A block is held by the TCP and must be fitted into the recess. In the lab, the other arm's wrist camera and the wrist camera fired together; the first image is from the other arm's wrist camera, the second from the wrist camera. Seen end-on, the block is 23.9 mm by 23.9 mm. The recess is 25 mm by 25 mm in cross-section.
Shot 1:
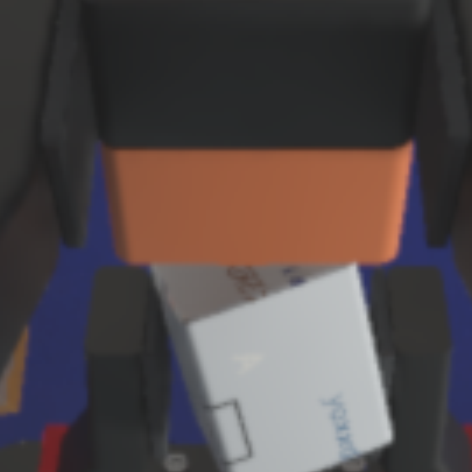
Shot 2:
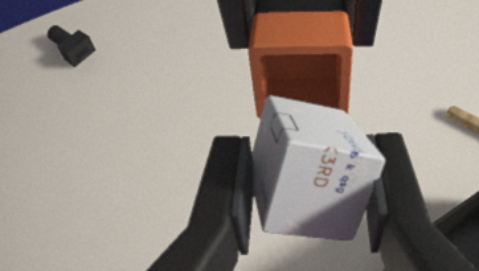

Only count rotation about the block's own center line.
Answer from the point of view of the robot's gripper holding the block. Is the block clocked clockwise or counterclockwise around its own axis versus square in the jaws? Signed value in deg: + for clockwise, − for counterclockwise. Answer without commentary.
+17
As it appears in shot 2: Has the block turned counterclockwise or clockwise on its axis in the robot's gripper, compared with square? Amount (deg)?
clockwise, 17°
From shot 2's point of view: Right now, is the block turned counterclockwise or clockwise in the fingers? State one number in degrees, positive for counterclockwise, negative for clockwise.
-17
